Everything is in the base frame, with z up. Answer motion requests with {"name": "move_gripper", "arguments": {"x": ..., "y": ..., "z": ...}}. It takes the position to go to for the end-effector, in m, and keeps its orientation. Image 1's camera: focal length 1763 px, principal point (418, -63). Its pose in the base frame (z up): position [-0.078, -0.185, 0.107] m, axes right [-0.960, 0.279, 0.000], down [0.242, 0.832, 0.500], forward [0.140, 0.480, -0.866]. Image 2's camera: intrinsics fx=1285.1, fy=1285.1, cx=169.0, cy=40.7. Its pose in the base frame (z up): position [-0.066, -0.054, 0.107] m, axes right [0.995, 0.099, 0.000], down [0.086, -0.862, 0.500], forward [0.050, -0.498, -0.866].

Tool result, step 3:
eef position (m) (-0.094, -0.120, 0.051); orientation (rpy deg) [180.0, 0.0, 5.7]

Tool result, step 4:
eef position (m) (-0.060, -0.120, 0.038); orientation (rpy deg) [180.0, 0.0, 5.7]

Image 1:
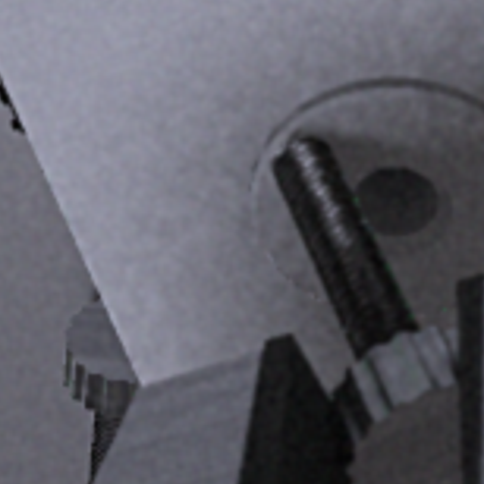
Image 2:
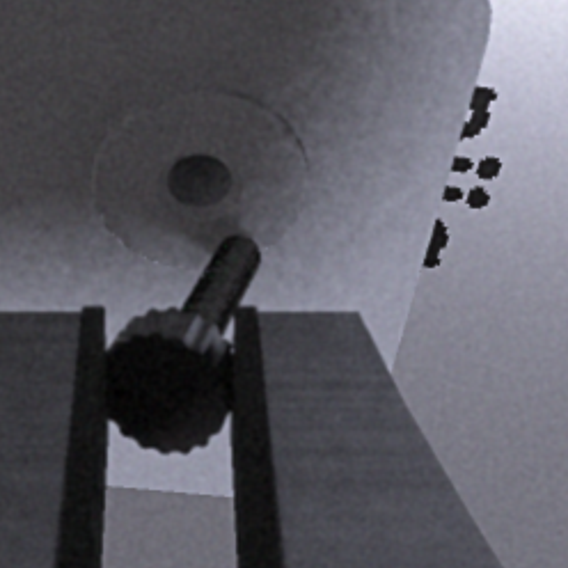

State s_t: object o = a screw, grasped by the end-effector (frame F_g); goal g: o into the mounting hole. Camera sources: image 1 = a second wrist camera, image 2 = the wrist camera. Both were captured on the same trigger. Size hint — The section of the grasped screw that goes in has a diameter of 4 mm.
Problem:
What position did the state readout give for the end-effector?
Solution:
(-0.060, -0.120, 0.038)
